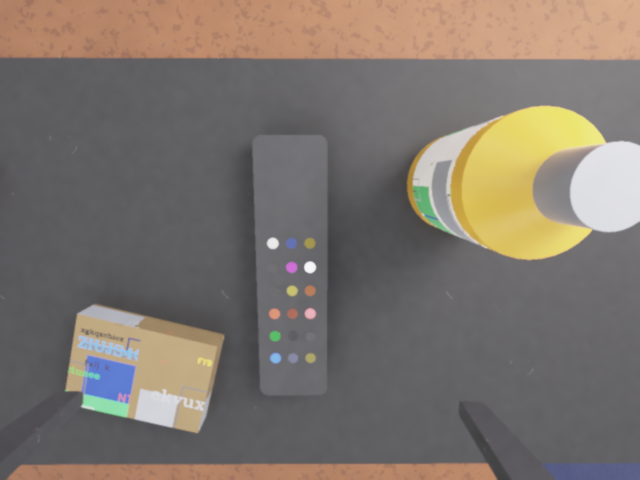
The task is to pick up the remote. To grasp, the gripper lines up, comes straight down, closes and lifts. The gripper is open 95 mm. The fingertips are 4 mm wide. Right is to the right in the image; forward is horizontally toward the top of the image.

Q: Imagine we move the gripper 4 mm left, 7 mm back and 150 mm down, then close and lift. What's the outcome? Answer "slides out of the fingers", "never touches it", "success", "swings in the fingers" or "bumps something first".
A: success

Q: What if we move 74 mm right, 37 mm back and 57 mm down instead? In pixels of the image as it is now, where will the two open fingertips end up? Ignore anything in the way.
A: (352, 396) and (572, 402)

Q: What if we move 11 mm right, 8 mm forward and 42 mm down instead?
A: (186, 306) and (445, 313)

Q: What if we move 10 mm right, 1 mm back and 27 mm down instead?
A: (167, 351) and (456, 359)

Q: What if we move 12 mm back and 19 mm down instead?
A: (127, 394) and (432, 402)

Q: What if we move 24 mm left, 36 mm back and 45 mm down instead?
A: (107, 411) and (348, 417)

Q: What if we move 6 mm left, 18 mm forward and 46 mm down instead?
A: (141, 277) and (397, 284)

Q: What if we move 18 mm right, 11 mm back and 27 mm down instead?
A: (194, 378) and (479, 385)
